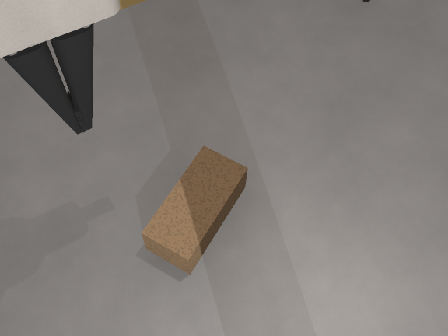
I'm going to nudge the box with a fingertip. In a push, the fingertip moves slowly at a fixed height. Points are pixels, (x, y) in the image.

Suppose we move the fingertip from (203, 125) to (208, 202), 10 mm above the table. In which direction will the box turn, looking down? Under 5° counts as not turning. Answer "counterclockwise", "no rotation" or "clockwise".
clockwise

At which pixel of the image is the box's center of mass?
(197, 208)
